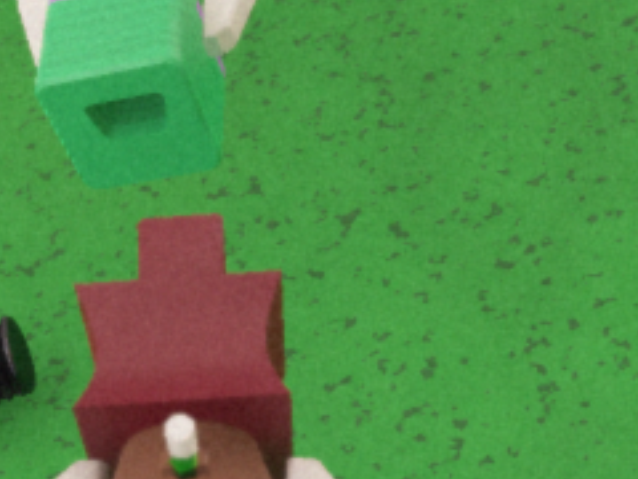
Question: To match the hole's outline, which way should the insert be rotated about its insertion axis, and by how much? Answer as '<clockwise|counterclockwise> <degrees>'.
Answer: counterclockwise 13
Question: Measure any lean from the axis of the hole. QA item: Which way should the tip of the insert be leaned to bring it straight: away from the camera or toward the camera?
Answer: The tip should be leaned 3° away from the camera.
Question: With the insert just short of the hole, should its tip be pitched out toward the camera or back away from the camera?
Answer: Back away from the camera
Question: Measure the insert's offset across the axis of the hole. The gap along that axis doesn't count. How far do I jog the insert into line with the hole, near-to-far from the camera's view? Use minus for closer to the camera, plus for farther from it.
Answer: +6.3 mm
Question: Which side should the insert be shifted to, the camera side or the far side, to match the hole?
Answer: The far side, 6.3 mm.
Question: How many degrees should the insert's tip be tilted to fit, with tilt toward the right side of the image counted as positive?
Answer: 4°
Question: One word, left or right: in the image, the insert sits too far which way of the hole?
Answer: right
